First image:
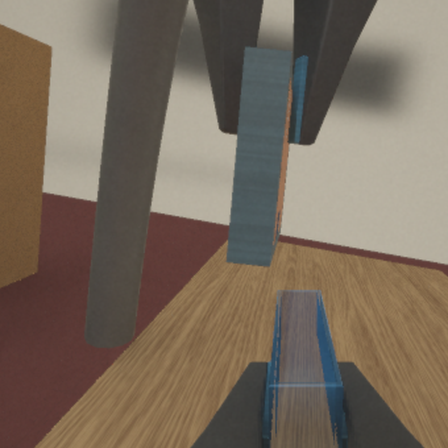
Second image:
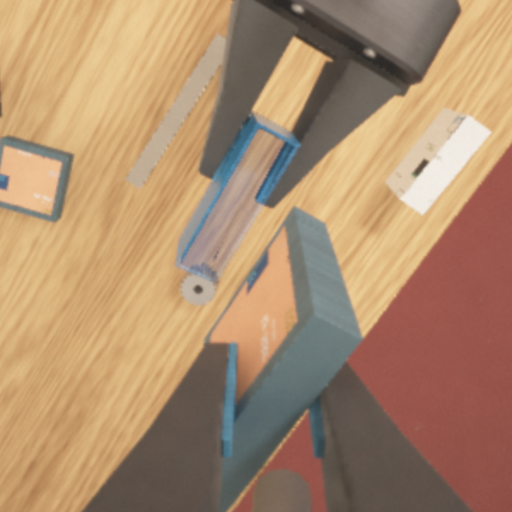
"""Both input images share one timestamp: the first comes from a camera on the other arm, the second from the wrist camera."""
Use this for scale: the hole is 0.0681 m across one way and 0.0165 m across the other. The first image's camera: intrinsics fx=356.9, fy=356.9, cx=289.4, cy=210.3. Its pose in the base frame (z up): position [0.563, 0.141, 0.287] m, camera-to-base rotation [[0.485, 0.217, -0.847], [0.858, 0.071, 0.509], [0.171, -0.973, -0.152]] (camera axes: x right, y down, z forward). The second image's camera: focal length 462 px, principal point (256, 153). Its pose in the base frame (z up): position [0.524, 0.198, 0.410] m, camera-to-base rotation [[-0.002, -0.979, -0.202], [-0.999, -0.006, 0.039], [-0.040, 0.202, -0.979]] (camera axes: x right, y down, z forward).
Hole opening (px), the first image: (301, 324)
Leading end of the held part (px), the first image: (259, 244)
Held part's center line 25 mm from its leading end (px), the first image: (265, 180)
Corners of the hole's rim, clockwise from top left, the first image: (281, 290), (317, 290), (335, 381), (275, 381)
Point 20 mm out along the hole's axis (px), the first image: (301, 271)
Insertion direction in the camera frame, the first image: [0.00, 0.99, 0.14]
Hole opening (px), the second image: (236, 207)
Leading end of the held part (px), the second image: (262, 282)
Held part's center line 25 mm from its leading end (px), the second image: (263, 325)
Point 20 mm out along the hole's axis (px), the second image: (239, 229)
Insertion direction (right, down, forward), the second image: [-0.10, -0.29, 0.95]
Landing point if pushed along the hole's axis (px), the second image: (255, 247)
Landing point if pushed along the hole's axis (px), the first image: (260, 310)

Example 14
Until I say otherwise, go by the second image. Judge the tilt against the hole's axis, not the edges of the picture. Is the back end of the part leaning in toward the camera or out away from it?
toward

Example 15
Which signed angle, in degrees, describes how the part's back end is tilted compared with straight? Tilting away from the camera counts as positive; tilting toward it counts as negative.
-2°

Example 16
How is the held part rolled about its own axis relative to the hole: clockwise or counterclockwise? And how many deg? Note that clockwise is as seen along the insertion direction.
1° clockwise

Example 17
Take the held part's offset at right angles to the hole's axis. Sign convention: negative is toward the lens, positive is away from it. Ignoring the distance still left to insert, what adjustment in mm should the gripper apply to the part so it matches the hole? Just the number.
-19.7

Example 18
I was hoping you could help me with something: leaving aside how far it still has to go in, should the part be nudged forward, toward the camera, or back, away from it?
forward

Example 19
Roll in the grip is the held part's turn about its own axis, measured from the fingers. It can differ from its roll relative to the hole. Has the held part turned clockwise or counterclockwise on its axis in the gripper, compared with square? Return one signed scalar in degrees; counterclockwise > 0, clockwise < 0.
-30

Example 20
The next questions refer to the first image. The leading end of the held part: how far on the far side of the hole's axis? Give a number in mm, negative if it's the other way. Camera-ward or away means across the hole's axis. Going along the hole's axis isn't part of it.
+12.8
